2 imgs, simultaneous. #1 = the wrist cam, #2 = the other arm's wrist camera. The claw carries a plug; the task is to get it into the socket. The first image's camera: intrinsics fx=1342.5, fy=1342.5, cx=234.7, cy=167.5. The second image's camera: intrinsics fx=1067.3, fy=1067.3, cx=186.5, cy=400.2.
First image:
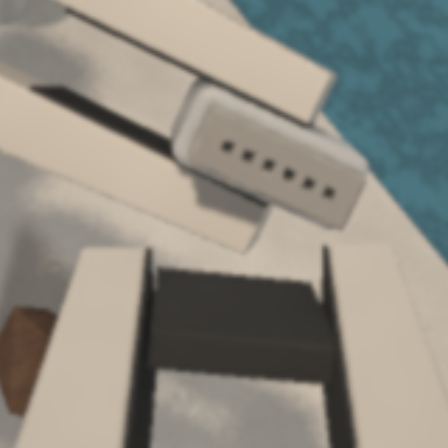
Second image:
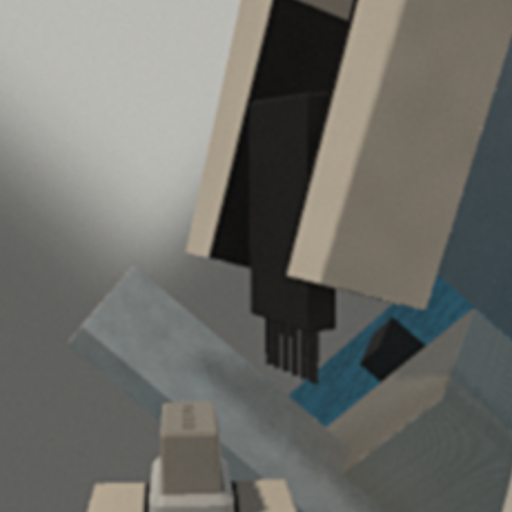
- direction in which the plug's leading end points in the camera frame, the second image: [0.02, 0.98, 0.22]
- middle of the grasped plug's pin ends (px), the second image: (290, 373)
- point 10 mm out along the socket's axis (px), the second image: (187, 333)
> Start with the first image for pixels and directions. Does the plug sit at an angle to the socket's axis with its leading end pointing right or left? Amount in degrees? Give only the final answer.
2.0° right
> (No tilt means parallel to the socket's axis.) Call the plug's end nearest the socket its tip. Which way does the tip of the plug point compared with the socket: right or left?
Right
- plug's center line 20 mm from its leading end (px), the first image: (237, 323)
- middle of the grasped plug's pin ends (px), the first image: (230, 276)
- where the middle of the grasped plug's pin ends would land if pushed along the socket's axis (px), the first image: (227, 266)
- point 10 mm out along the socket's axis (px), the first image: (288, 186)
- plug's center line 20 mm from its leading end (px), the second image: (290, 203)
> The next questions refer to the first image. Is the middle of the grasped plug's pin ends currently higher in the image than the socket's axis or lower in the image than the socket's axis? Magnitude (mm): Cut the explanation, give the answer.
11 mm lower
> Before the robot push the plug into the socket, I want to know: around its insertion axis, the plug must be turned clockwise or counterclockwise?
Clockwise
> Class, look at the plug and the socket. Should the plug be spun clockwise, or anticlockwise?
clockwise
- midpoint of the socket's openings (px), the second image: (189, 416)
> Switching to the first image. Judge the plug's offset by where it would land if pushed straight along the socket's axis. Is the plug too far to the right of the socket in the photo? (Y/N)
N
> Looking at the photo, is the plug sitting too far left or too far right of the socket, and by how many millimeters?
Too far left, 6 mm
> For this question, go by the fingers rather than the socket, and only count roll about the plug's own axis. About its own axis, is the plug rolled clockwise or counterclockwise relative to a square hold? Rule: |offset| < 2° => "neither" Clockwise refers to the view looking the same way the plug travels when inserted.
clockwise
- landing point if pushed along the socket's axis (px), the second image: (291, 414)
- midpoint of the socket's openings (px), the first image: (278, 170)
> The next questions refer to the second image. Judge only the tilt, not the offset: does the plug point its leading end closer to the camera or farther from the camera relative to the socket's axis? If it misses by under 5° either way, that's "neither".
neither
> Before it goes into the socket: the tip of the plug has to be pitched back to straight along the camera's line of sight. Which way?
Toward the lens
